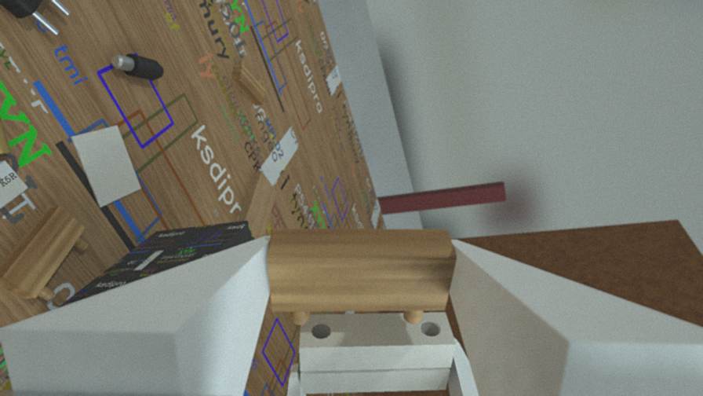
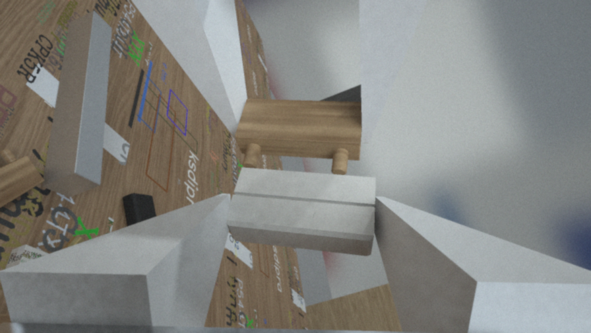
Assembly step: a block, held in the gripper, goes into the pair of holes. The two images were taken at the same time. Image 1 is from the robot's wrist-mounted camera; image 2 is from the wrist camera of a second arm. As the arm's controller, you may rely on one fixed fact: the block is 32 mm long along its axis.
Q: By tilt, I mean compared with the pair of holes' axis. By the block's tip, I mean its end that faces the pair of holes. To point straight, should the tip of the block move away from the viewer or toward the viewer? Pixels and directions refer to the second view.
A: toward
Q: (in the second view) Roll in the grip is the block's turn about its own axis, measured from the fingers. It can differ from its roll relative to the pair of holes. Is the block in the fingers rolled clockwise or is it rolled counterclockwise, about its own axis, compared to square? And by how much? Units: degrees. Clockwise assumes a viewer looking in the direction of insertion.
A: counterclockwise, 3°
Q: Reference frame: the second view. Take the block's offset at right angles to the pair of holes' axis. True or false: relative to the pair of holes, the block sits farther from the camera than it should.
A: True
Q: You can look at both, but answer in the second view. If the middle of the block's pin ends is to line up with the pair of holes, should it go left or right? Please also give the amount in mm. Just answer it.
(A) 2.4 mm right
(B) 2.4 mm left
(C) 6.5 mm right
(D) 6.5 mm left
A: C
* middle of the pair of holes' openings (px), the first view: (376, 329)
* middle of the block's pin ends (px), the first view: (356, 318)
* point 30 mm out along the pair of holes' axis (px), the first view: (382, 256)
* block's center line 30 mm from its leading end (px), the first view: (361, 247)
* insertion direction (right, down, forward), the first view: [-0.02, 0.86, 0.51]
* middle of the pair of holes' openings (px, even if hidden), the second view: (307, 183)
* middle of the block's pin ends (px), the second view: (292, 169)
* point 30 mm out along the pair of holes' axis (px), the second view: (317, 127)
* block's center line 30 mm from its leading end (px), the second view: (303, 112)
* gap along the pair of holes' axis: 5.6 mm
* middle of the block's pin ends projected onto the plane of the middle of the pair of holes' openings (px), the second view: (290, 181)
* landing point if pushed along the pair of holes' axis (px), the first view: (355, 330)
